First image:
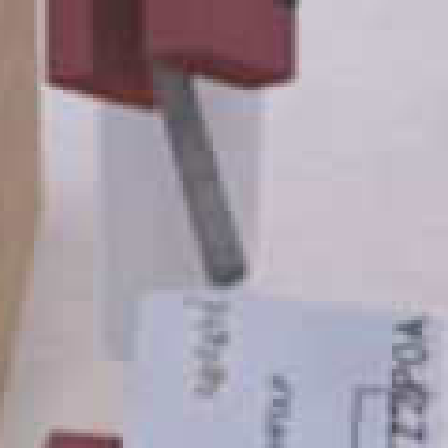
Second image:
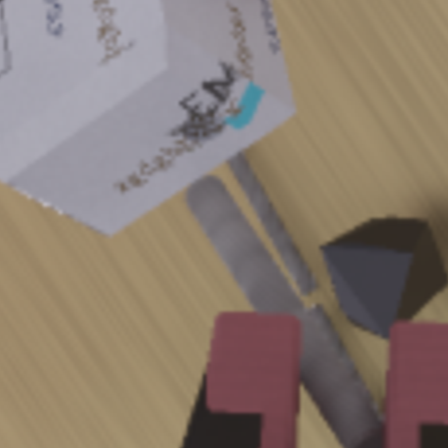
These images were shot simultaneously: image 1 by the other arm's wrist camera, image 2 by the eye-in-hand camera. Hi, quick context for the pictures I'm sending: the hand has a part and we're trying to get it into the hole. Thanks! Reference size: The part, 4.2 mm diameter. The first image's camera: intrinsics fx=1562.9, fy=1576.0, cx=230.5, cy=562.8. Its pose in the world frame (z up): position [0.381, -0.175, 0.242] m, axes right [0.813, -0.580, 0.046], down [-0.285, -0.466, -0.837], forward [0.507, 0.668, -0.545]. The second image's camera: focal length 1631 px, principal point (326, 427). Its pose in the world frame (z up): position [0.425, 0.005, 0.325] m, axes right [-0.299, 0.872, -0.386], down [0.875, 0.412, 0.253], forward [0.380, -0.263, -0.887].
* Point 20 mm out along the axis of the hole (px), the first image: (228, 178)

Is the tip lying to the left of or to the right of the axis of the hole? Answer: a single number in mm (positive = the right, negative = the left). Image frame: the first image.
1.0

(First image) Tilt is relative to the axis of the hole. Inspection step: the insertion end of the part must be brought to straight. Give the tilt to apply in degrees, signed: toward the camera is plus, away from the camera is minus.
-5°

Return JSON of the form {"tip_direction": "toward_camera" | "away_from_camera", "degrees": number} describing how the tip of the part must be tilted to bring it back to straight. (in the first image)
{"tip_direction": "away_from_camera", "degrees": 5}
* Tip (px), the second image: (202, 189)
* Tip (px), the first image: (228, 277)
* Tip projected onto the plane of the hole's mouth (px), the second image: (190, 129)
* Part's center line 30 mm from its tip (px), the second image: (342, 404)
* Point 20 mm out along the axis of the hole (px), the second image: (235, 292)

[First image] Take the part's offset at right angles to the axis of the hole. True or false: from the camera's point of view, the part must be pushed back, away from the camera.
True

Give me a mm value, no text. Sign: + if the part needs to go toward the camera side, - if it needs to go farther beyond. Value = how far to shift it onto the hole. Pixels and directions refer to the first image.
-0.8
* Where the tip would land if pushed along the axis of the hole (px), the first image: (221, 342)

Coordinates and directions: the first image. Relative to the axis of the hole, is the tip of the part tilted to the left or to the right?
Right
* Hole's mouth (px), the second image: (203, 127)
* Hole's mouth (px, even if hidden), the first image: (211, 345)
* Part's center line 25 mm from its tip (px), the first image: (175, 91)
